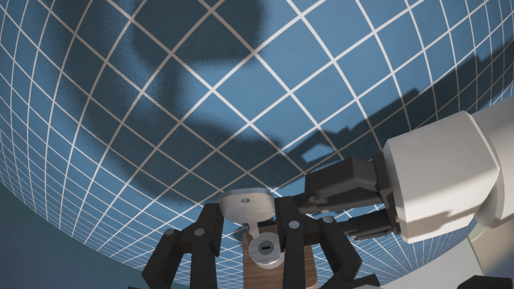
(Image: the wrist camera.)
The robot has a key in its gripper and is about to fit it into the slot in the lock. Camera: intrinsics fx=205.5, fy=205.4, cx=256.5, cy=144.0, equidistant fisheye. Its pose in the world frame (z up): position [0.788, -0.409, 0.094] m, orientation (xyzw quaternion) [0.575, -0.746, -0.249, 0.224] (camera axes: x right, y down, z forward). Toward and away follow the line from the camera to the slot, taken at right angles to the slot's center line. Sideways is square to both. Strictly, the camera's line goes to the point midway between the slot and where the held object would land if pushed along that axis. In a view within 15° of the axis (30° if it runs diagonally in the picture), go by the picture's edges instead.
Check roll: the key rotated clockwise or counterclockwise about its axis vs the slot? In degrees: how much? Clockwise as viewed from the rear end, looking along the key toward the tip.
Hard to tell from this view: probably between 3 degrees clockwise and 29 degrees counterclockwise. A closer look or another angle would help.
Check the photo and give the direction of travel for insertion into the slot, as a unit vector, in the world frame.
[-1.00, 0.00, 0.00]
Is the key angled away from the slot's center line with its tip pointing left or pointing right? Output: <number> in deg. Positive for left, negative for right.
+8
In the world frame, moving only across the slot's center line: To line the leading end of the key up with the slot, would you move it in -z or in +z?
-z
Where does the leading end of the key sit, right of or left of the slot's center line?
left
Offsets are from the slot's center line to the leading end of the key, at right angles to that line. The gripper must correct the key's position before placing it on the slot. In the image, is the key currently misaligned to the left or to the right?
To the left
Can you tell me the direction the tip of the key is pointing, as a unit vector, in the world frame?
[-0.99, 0.15, 0.00]
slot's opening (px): x=266, y=247
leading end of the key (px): x=254, y=236
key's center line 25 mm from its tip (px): x=250, y=218
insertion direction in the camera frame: [0.24, 0.75, 0.62]
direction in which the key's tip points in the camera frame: [0.09, 0.77, 0.63]
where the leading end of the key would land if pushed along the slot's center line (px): x=263, y=250
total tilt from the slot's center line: 9 degrees
